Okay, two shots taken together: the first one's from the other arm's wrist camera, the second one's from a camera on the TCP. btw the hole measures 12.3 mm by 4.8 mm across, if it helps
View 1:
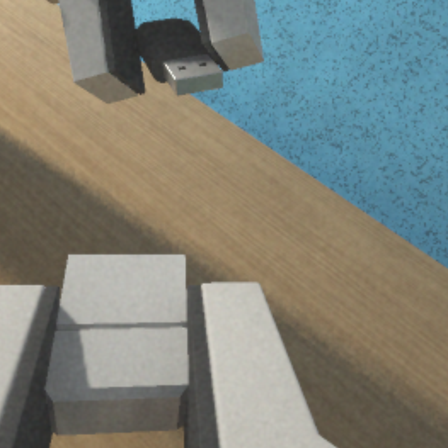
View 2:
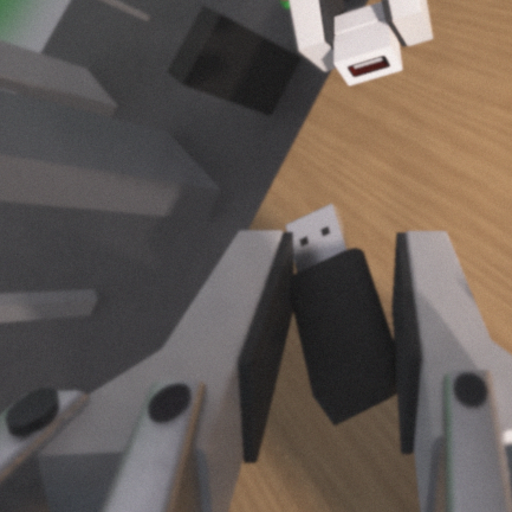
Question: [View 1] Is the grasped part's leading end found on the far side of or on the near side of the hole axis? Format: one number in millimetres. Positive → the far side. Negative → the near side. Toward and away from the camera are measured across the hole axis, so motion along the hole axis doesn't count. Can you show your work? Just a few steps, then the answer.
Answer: View 1: tip at [199, 83], hole at [127, 276]
View 2: tip at [312, 215], hole at [368, 66]
Let g be the gap along the axis, d the offset away from view 1's camera, and s the offset to the right in view 1
s ≈ 14.4 mm
In view 1 it looks 44.7 mm out along the axis: 0.79 g - 0.61 d + 0.05 s = 44.7
In view 2 it looks 35.1 mm out along the axis: 0.72 g + 0.66 d + 0.21 s = 35.1
Solving: g = 50.6 mm, d = -6.6 mm
Final answer: -6.6
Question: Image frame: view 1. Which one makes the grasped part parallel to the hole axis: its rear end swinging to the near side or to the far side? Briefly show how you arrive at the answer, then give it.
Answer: Tip at [199, 83]
30 mm back along its center line: [168, 41]
If it were straight, that would be at [195, 24]
The difference has a component of 15.2 px to the far side
At about 3.13 px/mm, that's 15.2 / 3.13 = 4.9 mm
Its rear end leans asin(4.9 / 30) = 9° that way, so its tip points to the near side
Final answer: near side
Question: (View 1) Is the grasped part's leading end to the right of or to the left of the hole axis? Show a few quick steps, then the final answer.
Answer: Tip at [199, 83], hole at [127, 276]
Gap along the axis ≈ 50.6 mm
Pushed straight in, it lands at [211, 250]
Its miss has a component of 84.3 px right
Scale that way ≈ 5.87 px/mm
Offset = 84.3 / 5.87 = 14.4 mm
Final answer: right
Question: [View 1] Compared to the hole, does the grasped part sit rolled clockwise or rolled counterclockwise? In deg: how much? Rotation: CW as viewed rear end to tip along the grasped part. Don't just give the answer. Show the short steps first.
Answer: Across its tip, its midline runs from [175, 88] to [223, 79]
Matched to the hole, that would run from [175, 86] to [223, 82]
So it's rolled about 6° clockwise
Final answer: clockwise, 6°
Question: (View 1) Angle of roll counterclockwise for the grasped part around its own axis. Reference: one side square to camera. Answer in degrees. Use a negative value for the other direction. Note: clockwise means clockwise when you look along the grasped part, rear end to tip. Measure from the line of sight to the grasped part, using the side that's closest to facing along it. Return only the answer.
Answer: 29
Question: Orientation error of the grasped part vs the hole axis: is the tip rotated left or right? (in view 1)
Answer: right
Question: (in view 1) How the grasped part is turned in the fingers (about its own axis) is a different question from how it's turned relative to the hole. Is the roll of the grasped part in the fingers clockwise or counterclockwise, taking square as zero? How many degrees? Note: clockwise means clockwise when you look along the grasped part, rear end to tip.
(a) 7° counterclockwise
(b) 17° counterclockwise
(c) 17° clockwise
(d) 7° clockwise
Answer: b
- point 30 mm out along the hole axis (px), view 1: [135, 162]
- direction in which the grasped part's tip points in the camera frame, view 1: [0.35, 0.43, -0.83]
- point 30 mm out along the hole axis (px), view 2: [373, 143]
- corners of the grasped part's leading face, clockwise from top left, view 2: [284, 224], [331, 202], [337, 207], [292, 228]
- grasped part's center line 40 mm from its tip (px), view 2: [366, 407]
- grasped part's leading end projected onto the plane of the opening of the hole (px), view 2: [319, 64]
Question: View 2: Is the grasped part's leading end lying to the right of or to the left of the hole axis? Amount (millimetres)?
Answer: left, 15.7 mm
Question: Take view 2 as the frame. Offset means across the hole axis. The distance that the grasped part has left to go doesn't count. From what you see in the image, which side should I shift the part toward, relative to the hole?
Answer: The right
